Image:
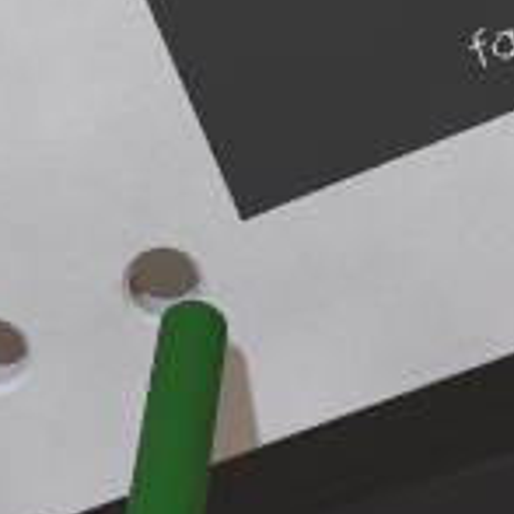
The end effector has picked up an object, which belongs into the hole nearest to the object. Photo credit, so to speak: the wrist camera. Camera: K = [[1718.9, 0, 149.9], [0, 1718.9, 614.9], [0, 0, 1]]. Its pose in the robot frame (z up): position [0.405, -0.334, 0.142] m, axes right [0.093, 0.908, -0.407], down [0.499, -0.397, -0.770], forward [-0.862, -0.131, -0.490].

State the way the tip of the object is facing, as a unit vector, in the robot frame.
[-0.94, 0.29, 0.17]
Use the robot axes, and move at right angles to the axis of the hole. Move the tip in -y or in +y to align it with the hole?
-y
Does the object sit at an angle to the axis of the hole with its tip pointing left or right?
right
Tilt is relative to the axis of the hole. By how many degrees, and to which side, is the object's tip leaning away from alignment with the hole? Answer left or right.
3 degrees, right
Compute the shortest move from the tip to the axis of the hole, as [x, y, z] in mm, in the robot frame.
[-0.4, -2.6, 3.0]
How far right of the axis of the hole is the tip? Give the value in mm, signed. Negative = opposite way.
3.7
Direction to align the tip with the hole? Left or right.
left
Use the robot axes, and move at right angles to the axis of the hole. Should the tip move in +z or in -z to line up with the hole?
+z
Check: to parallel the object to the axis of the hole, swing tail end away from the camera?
no
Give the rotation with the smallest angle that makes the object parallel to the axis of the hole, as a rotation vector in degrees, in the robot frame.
[-1, -10, 9]
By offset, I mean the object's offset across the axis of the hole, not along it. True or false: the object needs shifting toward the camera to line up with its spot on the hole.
True
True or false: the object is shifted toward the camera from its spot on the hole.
False
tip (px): (193, 328)
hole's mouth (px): (164, 288)
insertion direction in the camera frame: [0.05, -0.55, 0.83]
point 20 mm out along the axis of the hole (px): (156, 364)
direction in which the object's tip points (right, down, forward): [0.11, -0.71, 0.69]
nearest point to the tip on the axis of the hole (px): (161, 314)
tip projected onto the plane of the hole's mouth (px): (195, 302)
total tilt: 13 degrees
